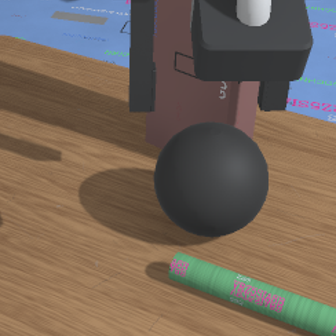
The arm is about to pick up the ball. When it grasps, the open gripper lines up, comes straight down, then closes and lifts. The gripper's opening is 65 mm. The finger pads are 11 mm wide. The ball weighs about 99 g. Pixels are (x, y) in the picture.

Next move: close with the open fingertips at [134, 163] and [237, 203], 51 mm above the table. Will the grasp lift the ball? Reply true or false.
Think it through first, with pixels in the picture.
Way in: clear.
The fingers overlap it by 4 mm from their tips.
They only catch its edge, so the first finger pushes it aside.
Answer: false
